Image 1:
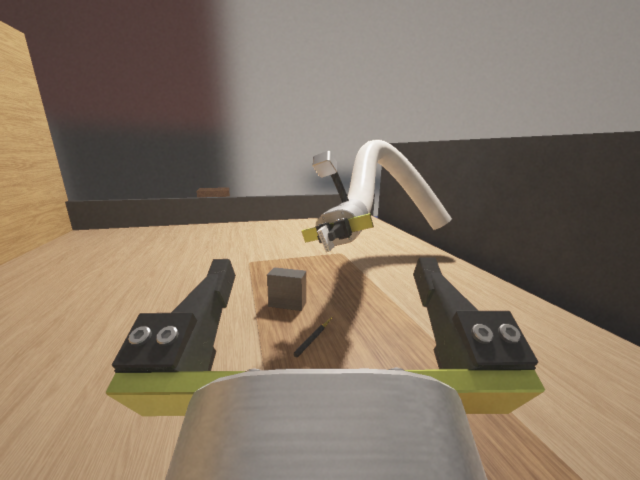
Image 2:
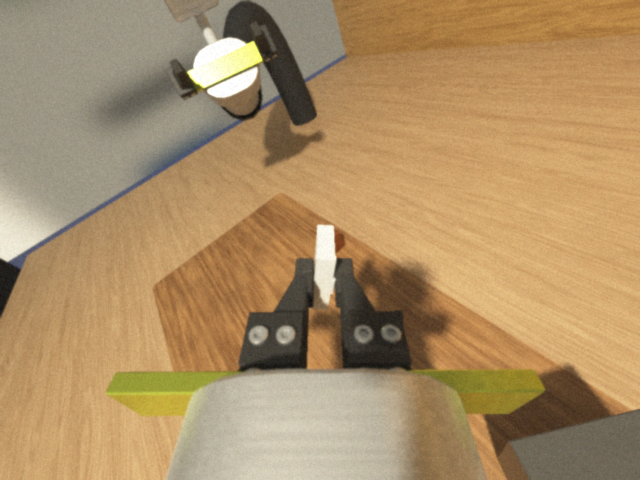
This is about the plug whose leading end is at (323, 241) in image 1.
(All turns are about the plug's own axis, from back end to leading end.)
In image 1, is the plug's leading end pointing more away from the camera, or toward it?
Toward
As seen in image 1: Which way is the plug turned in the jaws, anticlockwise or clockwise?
Anticlockwise
